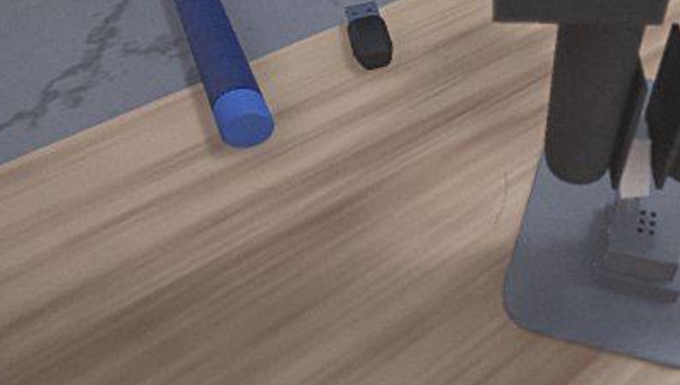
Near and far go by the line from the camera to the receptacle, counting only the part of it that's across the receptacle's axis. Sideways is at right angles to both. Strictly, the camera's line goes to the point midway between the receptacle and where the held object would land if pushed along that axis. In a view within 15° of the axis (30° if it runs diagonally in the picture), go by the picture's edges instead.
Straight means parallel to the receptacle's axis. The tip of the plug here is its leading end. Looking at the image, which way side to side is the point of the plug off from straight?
Right

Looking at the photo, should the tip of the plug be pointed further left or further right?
It should be pointed further left.

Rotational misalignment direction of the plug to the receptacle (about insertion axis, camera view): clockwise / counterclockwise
counterclockwise

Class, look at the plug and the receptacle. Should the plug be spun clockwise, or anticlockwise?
clockwise

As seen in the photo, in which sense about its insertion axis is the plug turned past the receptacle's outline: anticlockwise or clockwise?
anticlockwise

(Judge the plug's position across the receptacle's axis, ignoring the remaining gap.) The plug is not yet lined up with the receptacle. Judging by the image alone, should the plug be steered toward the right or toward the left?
Toward the right

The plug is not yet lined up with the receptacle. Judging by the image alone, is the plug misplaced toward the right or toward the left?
Toward the left

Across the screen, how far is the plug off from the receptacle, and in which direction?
4.5 mm to the left

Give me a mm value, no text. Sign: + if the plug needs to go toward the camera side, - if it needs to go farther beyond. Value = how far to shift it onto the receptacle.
1.7
